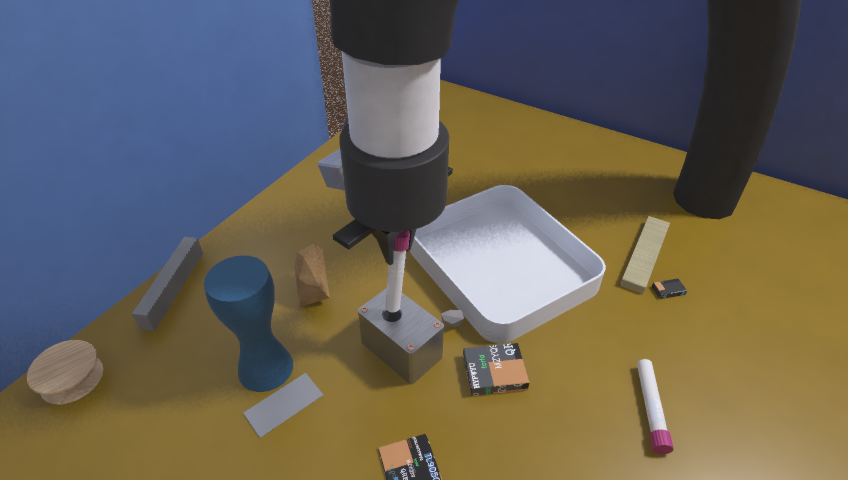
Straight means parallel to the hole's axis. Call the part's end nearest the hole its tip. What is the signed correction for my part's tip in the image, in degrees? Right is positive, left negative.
6.0°

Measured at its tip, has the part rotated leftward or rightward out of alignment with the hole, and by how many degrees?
Leftward, 6.0°

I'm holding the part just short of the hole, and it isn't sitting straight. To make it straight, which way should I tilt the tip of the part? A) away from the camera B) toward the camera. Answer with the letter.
A
